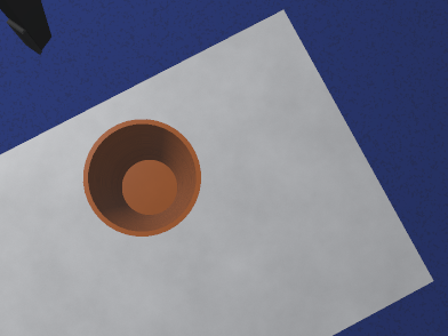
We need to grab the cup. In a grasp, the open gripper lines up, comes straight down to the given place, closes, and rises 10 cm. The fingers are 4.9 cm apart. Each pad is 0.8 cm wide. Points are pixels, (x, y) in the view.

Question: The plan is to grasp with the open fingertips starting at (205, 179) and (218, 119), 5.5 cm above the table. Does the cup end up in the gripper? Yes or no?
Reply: No
